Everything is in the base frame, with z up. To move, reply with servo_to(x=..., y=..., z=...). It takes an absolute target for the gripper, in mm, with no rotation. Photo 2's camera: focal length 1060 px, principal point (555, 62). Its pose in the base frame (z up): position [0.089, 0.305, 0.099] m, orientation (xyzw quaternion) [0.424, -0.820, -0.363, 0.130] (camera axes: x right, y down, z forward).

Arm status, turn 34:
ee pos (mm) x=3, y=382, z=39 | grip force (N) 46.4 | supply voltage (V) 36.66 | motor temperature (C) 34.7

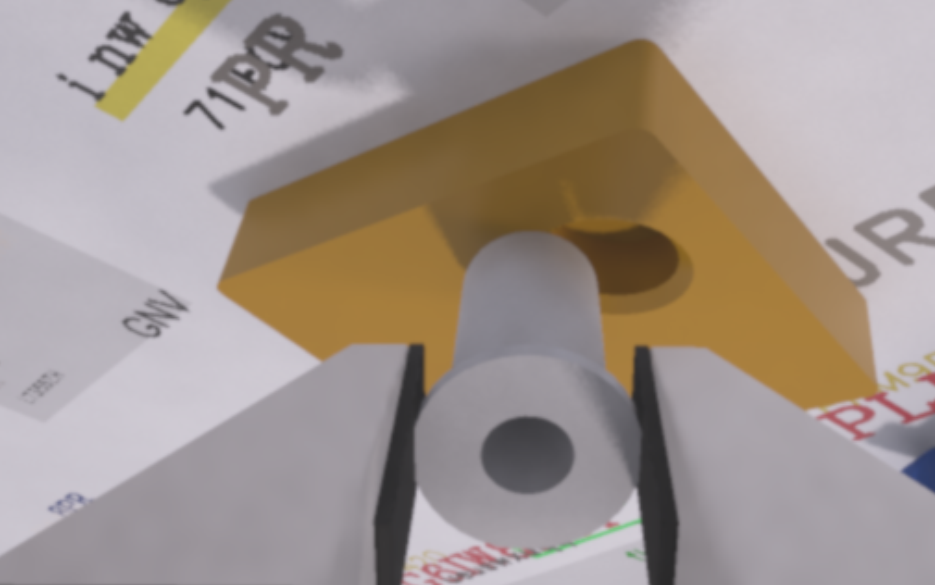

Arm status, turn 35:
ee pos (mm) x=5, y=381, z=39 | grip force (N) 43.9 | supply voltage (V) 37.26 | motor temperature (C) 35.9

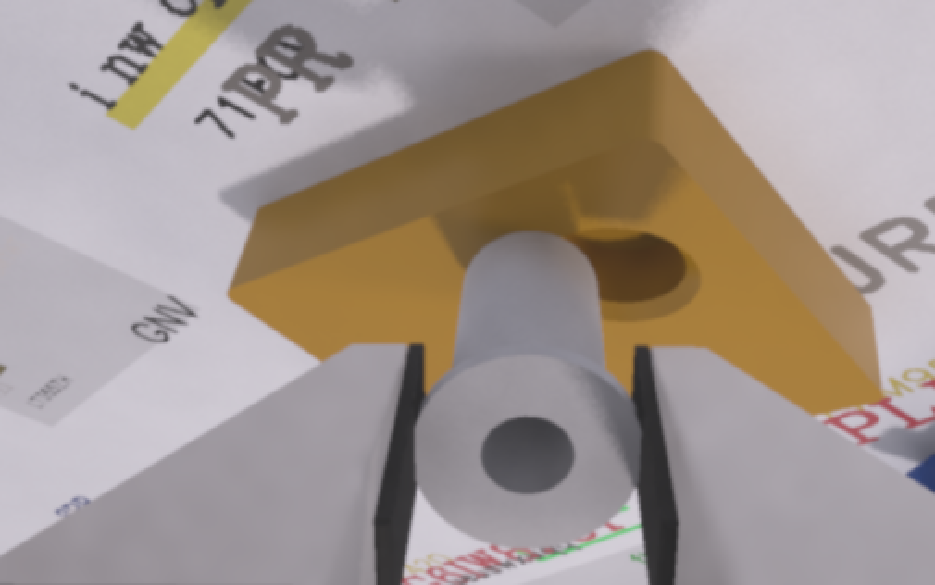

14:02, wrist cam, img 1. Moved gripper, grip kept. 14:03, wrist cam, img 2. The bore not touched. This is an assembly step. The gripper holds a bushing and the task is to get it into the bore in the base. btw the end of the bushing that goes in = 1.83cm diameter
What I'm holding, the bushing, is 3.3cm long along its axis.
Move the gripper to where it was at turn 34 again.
servo_to(x=3, y=382, z=39)
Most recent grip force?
43.9 N
